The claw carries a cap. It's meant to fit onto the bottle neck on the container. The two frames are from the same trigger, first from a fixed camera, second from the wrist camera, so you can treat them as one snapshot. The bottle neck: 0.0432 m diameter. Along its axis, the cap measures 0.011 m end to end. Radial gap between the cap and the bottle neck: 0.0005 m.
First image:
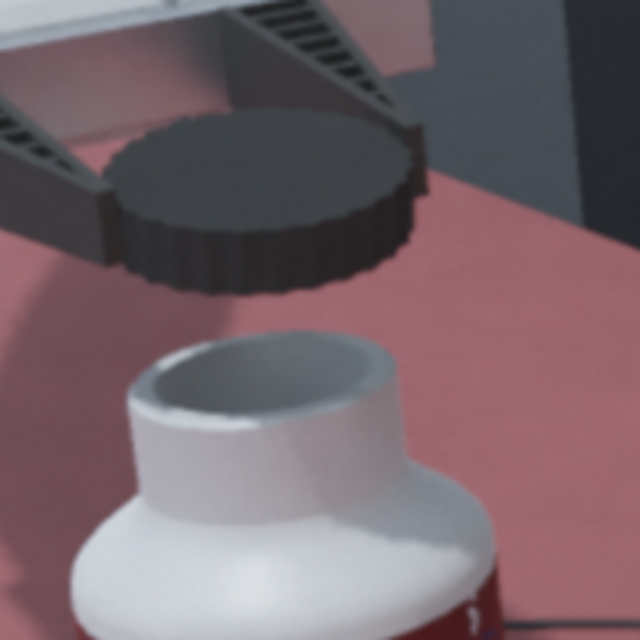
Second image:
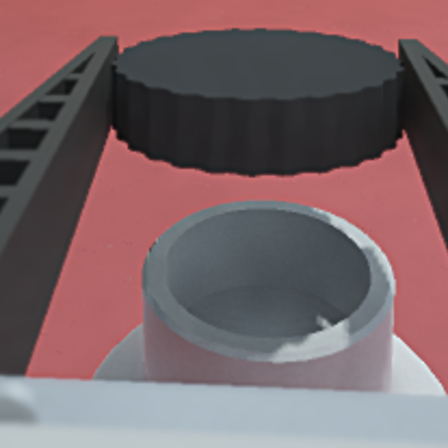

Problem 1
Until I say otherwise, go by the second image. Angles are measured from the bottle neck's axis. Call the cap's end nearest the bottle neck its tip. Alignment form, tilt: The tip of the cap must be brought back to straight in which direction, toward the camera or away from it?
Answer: The tip must be brought back 8° away from the camera.
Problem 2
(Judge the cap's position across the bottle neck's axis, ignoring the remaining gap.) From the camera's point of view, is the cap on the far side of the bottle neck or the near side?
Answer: The far side
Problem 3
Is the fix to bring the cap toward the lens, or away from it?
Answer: Toward the lens, 3 mm.
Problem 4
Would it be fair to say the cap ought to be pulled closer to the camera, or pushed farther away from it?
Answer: pulled
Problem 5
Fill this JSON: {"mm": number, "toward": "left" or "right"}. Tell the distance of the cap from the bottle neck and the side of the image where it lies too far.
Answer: {"mm": 2, "toward": "left"}
